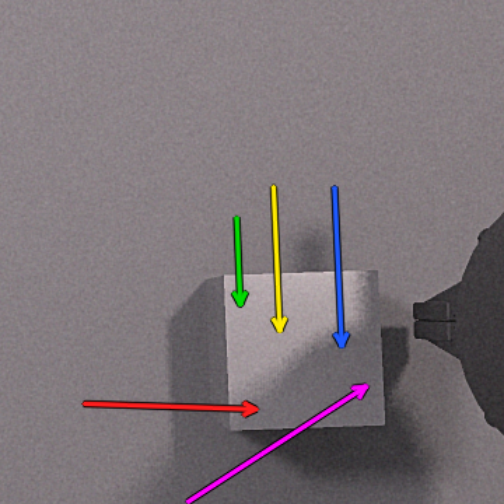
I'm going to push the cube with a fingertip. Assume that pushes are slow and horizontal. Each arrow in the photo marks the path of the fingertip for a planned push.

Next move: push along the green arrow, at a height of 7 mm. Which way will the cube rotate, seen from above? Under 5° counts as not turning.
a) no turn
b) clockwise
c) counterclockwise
c
